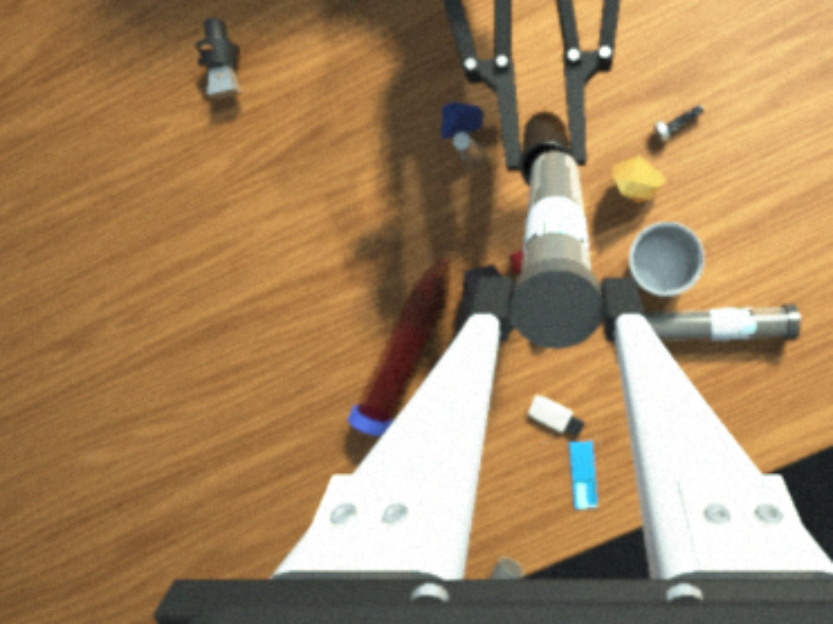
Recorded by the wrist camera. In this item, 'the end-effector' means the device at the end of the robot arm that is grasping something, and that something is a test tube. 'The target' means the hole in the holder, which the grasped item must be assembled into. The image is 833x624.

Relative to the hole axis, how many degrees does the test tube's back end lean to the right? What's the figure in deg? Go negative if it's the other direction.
-1
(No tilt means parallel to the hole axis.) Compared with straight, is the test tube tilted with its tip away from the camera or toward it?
It's tilted with its tip toward the camera.
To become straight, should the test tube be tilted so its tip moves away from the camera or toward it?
It should be tilted so its tip moves away from the camera.
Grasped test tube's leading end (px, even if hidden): [554, 174]
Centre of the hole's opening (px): [546, 168]
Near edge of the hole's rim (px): [544, 144]
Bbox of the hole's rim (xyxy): [522, 144, 569, 190]
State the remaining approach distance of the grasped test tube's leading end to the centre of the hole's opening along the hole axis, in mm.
Can't tell exactly at this size: about 0 to 19 mm. A closer look would help.
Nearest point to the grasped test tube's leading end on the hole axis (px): [546, 175]
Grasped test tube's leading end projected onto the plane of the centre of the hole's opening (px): [554, 167]
